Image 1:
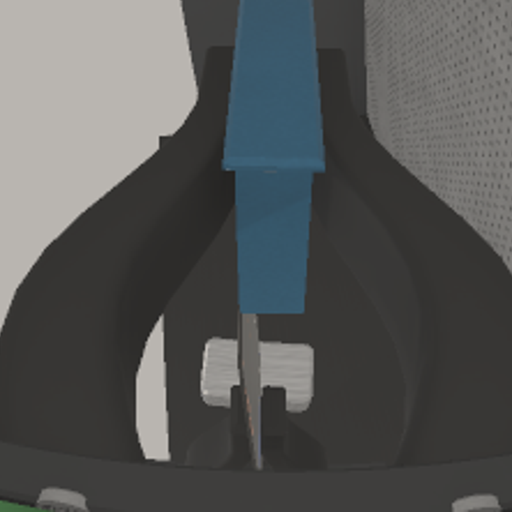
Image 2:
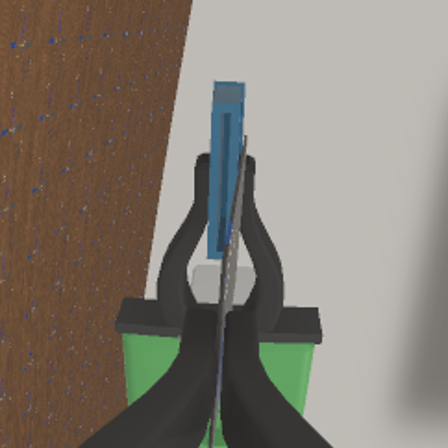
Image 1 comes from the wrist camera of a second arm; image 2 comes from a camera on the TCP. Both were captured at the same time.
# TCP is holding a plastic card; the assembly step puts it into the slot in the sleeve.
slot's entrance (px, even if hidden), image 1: [273, 186]
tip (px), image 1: [241, 261]
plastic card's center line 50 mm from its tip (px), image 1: [252, 370]
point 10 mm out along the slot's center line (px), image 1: [272, 219]
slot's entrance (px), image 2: [222, 185]
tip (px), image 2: [240, 212]
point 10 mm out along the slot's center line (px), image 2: [221, 195]
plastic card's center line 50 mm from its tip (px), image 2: [228, 287]
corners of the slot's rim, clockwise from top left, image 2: [221, 113], [230, 113], [224, 252], [216, 251]
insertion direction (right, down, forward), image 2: [0.04, -0.24, 0.97]
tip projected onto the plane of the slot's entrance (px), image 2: [241, 185]
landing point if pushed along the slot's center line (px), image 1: [239, 184]

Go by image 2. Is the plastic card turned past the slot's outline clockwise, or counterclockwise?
clockwise

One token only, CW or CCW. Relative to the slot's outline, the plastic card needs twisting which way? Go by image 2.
CCW

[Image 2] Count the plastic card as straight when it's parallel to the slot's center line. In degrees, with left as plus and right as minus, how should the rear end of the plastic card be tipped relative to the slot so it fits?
-2°

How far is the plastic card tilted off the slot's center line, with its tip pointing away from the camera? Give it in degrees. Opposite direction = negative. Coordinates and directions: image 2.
0

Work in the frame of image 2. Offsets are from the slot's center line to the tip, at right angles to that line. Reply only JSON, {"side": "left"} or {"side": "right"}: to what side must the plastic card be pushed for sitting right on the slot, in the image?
{"side": "left"}

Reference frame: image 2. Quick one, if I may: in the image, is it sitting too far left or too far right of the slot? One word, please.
right

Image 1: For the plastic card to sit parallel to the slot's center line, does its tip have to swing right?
yes

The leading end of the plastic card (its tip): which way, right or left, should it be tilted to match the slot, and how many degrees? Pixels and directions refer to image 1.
Right, 2°

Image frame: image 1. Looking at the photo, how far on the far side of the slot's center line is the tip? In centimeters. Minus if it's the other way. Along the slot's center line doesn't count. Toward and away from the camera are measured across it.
0.06
